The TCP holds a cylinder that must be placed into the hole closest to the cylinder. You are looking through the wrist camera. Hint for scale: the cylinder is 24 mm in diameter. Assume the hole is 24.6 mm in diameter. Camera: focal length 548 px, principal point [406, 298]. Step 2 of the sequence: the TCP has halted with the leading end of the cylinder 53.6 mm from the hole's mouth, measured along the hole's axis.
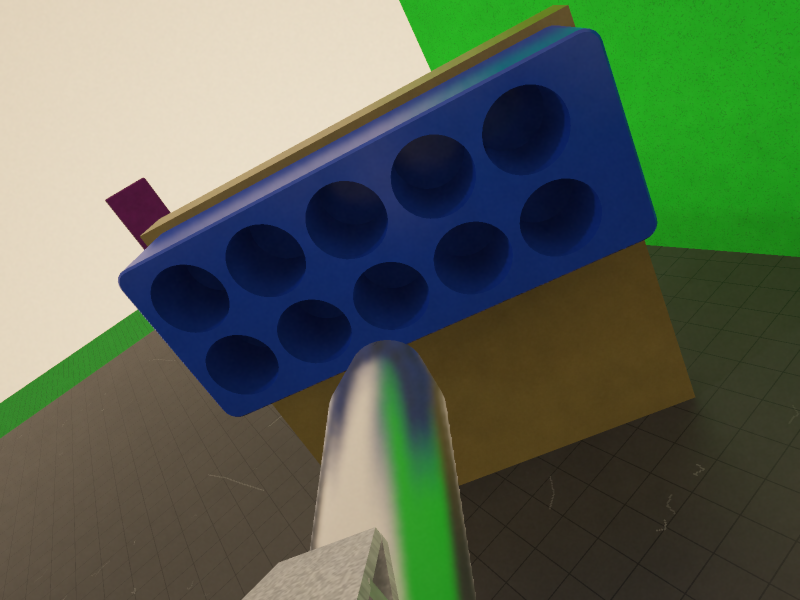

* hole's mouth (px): [391, 297]
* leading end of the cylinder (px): [387, 370]
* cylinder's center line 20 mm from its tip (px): [388, 432]
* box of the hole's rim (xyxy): [353, 262, 429, 329]
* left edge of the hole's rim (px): [352, 296]
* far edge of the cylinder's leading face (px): [386, 399]
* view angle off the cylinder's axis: 36°
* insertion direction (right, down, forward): [-0.02, -0.47, 0.88]
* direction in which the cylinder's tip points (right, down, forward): [-0.04, -0.48, 0.88]
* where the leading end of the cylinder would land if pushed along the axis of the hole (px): [389, 270]

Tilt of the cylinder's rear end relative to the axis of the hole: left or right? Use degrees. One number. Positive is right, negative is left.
1

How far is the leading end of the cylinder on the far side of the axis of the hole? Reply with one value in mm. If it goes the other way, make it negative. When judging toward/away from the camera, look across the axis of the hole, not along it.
-9.2

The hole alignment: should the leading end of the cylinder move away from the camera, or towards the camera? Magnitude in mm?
9.2 mm away

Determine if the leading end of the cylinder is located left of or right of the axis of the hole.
left

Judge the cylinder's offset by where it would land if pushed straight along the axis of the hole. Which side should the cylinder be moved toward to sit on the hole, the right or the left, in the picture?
right
